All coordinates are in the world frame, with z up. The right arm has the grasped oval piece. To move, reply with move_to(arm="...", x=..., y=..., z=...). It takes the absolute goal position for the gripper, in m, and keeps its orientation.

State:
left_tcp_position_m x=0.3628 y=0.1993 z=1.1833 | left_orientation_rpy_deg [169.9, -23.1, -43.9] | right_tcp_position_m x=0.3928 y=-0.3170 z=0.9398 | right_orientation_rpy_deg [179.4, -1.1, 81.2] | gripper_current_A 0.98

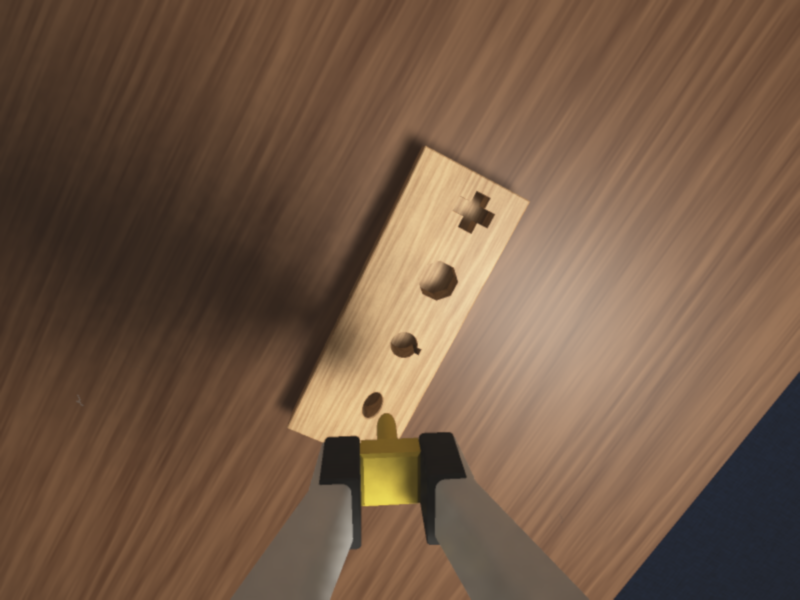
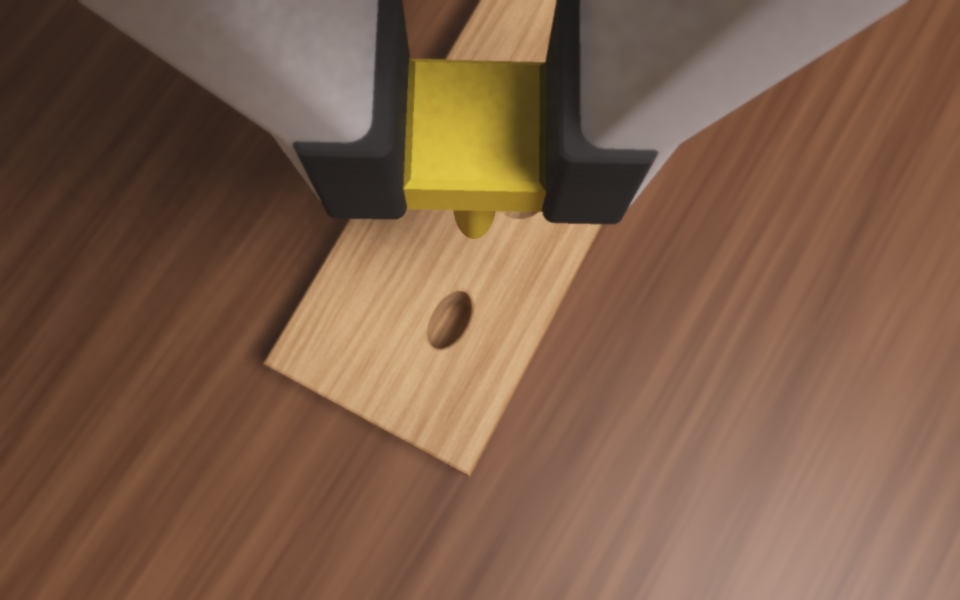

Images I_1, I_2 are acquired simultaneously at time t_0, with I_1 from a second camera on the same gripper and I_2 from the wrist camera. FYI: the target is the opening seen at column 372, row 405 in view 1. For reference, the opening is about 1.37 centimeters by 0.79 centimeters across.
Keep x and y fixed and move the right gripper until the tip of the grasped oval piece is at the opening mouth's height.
move_to(arm="right", x=0.3928, y=-0.3170, z=0.8981)

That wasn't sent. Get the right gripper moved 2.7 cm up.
move_to(arm="right", x=0.3928, y=-0.3170, z=0.9668)
